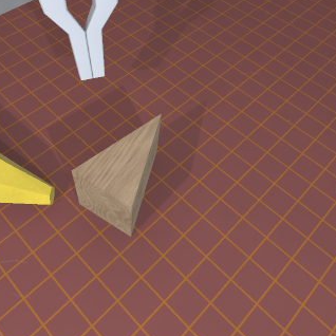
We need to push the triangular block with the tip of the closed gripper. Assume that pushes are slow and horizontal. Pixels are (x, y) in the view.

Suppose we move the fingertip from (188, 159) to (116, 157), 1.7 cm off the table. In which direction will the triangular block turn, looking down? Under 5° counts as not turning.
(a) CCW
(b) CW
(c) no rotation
a
